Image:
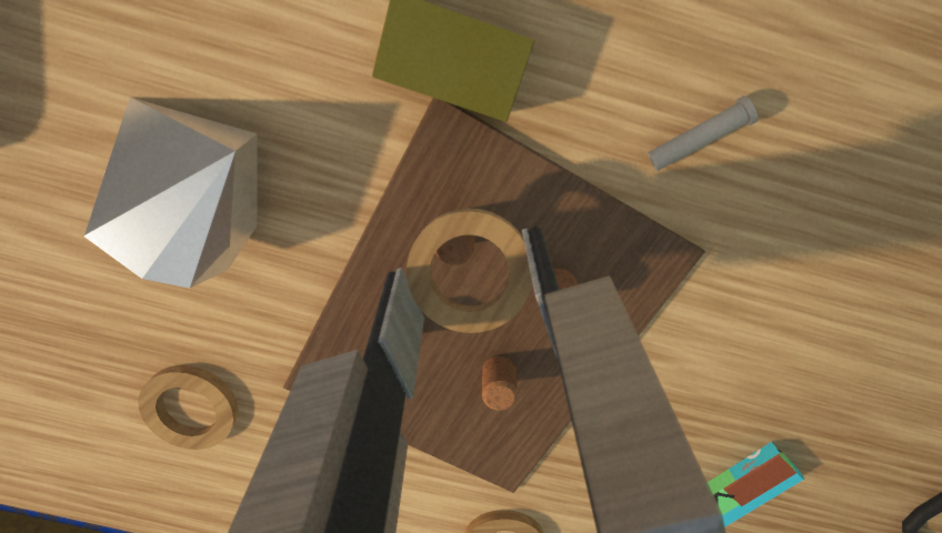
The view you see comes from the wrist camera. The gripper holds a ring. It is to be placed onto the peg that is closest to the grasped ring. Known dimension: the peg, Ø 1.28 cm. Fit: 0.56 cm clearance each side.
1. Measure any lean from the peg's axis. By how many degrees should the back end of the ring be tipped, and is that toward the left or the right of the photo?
3°, toward the right.
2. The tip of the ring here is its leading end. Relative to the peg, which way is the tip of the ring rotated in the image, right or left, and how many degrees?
Right, 3 degrees
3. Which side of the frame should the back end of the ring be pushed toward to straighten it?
Right
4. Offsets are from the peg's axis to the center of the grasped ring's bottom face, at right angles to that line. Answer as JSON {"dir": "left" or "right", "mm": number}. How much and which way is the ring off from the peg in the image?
{"dir": "right", "mm": 5.8}
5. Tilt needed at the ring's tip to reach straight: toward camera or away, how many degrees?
Toward, 7°
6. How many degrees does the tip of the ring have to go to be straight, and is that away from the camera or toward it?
7°, toward the camera
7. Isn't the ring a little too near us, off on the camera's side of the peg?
No
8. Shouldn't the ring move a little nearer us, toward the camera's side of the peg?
Yes
